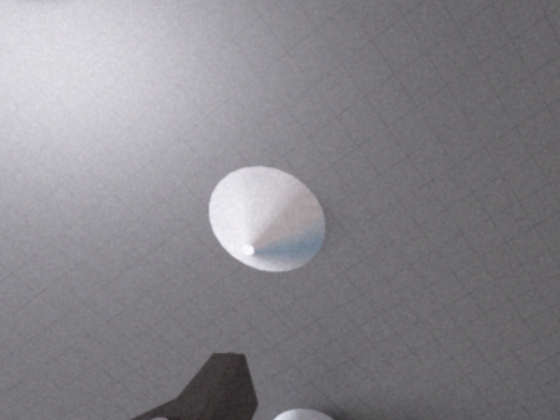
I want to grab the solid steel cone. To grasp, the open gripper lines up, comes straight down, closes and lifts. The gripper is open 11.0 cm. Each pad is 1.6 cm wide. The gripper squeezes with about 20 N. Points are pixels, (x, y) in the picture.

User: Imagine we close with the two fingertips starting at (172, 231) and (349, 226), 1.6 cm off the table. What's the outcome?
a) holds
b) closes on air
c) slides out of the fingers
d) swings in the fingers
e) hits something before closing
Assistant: c
